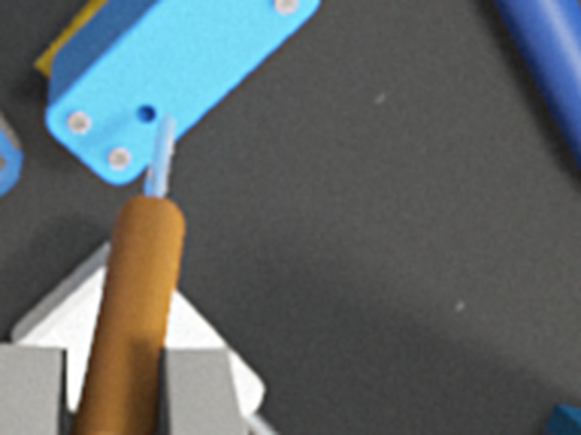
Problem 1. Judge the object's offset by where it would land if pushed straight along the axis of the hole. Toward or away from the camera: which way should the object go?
Away from the camera
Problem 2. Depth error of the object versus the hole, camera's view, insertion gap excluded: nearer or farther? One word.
nearer
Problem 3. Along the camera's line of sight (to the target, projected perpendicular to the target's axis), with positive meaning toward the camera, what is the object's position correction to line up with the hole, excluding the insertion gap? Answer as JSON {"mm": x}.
{"mm": -5}
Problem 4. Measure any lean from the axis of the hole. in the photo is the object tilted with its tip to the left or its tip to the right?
right
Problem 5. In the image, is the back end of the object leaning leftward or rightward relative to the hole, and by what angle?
Leftward, 6°
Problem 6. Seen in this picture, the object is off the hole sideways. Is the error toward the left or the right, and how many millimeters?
Toward the right, 4 mm
